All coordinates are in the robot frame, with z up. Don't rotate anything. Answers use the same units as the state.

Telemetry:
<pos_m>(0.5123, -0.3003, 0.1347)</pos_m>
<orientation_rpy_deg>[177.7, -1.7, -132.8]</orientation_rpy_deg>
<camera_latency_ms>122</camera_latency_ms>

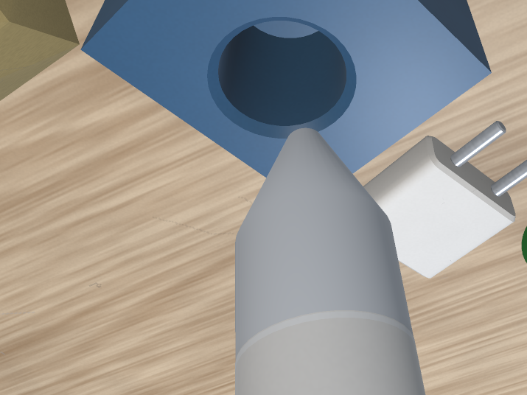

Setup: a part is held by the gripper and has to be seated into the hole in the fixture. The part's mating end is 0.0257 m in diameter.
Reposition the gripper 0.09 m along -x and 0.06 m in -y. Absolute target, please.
(0.4223, -0.3603, 0.1347)
